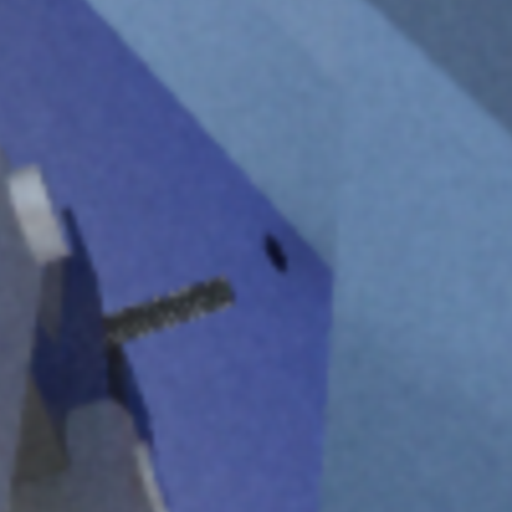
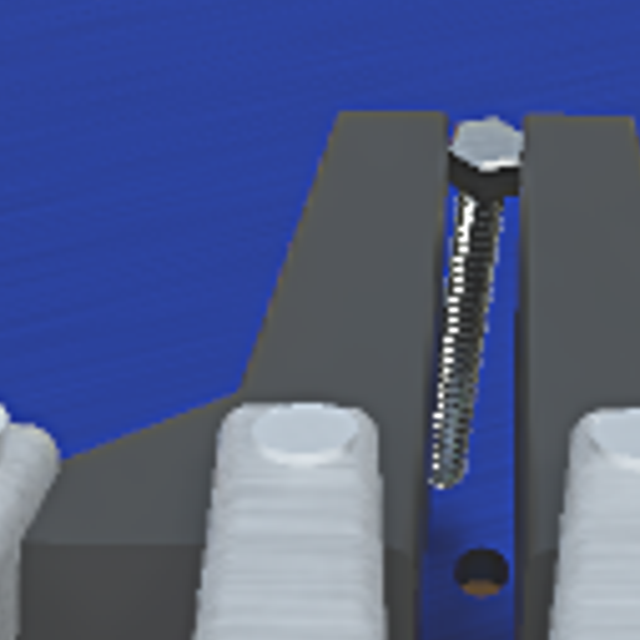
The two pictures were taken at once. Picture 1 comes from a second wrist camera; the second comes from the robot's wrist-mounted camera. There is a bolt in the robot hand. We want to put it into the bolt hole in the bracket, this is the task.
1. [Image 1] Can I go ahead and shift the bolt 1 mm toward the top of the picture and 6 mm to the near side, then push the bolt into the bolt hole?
Not yet. Swing the bolt's back end 7.5° toward the bottom of the picture and 4.8° to the near side, pivoting on its tip. Then make that move, and guide it straight in.
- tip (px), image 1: (229, 289)
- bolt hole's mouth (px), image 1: (275, 253)
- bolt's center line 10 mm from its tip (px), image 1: (112, 329)
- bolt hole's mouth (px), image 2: (481, 571)
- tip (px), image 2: (441, 473)
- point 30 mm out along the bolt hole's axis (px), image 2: (496, 196)
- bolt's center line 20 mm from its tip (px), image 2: (480, 205)
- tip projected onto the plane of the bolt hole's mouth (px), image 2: (440, 503)
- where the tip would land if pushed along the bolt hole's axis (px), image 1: (257, 275)
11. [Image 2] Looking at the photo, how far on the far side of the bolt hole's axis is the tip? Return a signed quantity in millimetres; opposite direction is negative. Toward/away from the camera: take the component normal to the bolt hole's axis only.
5
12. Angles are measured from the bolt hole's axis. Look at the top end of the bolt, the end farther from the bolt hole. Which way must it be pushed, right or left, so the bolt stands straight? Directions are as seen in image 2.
Left
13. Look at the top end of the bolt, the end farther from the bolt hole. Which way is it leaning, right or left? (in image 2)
Right
